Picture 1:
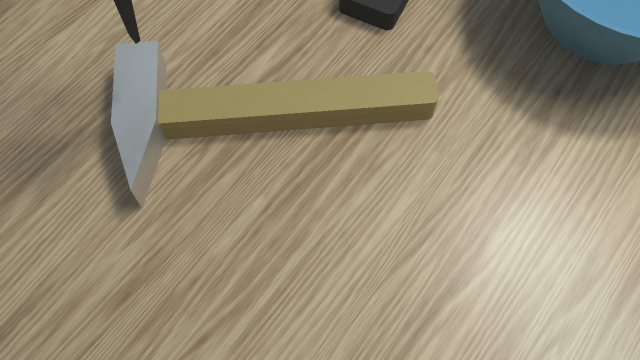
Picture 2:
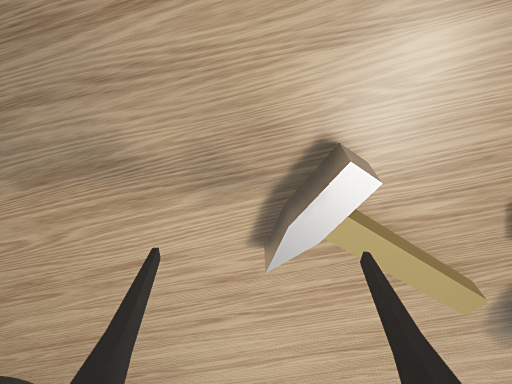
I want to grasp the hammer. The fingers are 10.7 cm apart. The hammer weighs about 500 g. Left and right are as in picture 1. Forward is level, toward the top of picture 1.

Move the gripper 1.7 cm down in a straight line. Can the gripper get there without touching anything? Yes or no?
Yes
